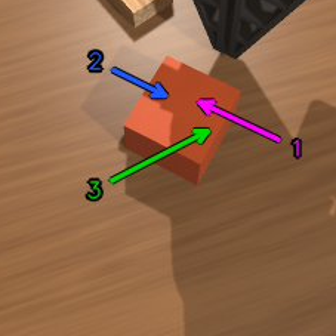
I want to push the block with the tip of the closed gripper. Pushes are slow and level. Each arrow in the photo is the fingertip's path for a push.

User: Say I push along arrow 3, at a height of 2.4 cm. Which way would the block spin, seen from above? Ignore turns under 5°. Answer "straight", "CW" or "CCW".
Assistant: CCW

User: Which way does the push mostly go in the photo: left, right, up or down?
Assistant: right
